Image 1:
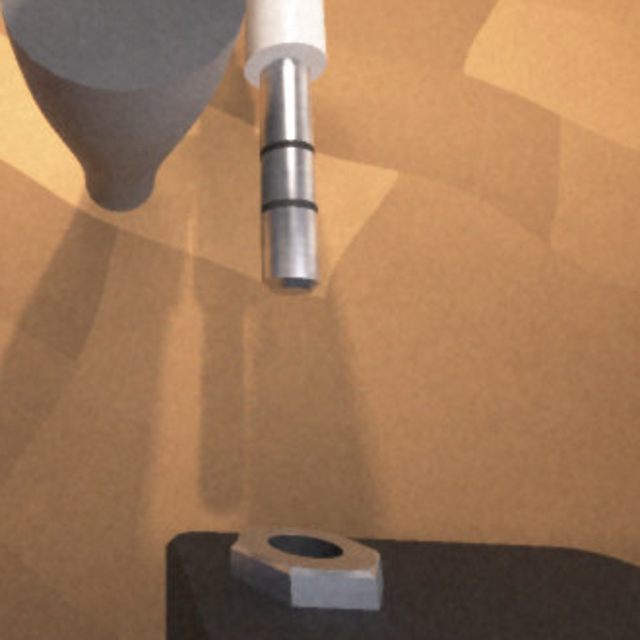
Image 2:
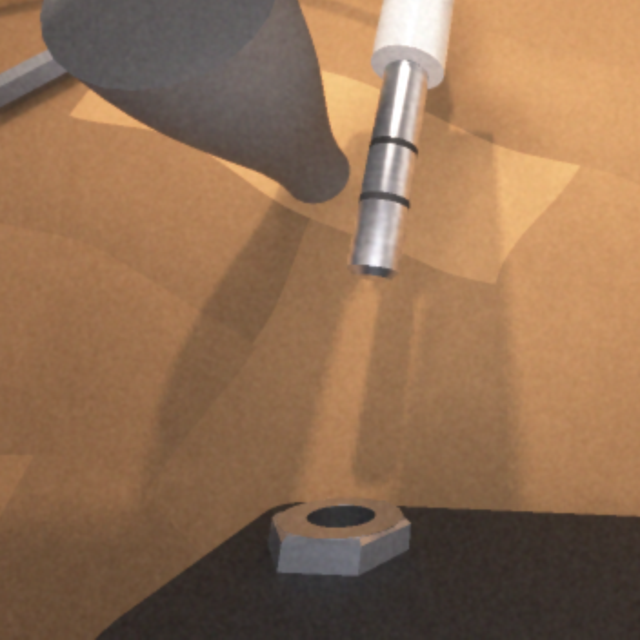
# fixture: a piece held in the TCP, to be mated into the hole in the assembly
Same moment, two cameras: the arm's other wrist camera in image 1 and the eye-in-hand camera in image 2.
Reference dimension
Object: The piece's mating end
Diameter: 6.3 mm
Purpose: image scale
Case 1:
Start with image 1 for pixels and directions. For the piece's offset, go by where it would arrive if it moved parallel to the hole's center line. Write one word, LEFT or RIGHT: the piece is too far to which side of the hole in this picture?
RIGHT

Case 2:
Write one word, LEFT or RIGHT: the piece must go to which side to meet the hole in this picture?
LEFT

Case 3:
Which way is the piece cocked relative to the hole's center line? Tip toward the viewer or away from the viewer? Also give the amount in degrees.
1 degree toward

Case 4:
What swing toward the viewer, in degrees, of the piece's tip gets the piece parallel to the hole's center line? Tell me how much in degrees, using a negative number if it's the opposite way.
-1

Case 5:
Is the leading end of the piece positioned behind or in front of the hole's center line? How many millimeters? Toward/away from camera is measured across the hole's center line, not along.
1 mm in front

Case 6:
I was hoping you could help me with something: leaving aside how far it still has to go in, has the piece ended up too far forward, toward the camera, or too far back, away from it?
forward

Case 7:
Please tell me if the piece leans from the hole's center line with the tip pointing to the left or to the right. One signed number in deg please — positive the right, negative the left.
-3

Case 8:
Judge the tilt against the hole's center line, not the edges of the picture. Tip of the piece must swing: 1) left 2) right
2
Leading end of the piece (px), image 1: (291, 291)
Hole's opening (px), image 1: (304, 546)
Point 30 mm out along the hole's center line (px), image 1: (280, 247)
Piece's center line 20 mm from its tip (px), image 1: (286, 134)
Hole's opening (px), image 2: (341, 516)
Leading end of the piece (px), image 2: (371, 278)
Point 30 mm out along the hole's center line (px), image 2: (374, 236)
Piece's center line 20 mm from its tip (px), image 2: (397, 131)
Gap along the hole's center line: 25 mm
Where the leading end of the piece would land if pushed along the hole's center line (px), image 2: (343, 519)
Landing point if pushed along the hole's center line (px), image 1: (313, 549)
